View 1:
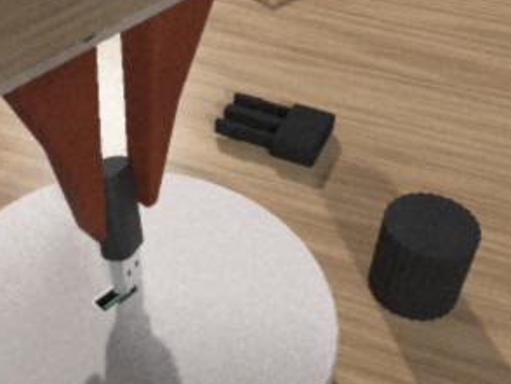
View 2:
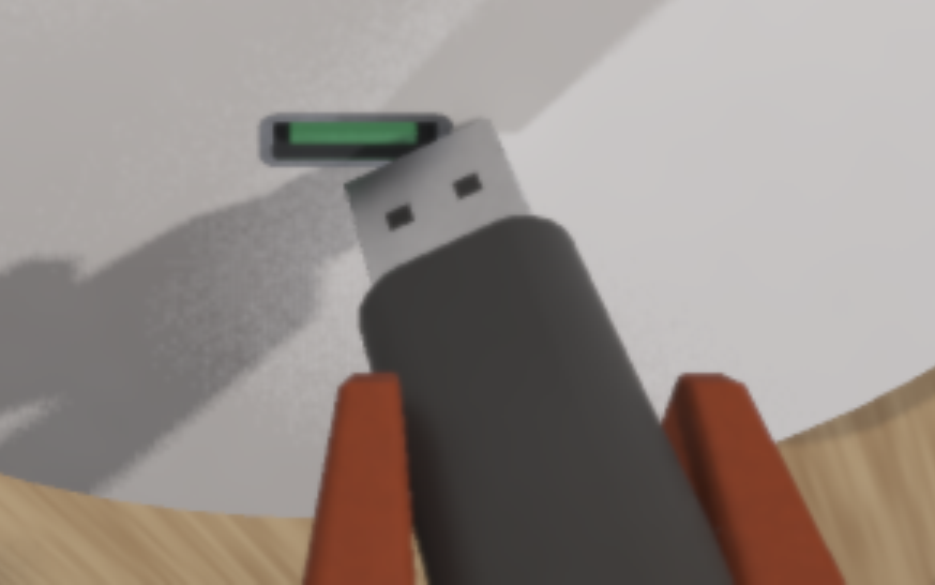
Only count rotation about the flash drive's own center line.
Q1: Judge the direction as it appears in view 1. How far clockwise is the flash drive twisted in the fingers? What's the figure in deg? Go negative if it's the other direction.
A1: -24
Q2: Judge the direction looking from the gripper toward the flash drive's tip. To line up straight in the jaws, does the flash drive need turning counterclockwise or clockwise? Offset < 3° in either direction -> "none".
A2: clockwise
